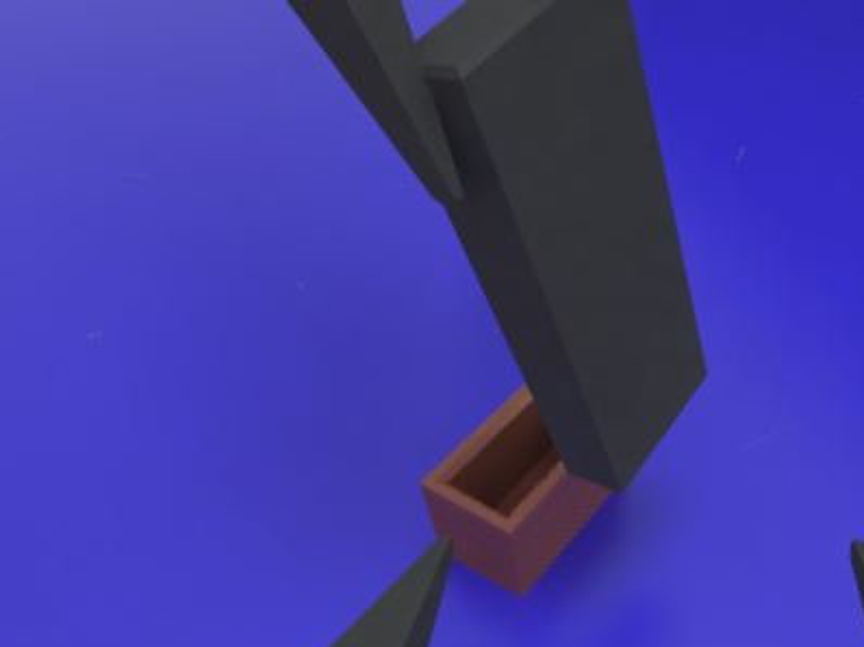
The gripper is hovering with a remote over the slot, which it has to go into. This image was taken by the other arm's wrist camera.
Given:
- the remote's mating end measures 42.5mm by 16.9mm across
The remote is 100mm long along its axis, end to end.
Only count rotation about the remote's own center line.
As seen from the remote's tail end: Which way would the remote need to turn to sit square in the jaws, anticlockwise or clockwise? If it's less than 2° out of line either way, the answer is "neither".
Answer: Anticlockwise

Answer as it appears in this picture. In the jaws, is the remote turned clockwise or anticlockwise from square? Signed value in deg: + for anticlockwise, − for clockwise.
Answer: -3
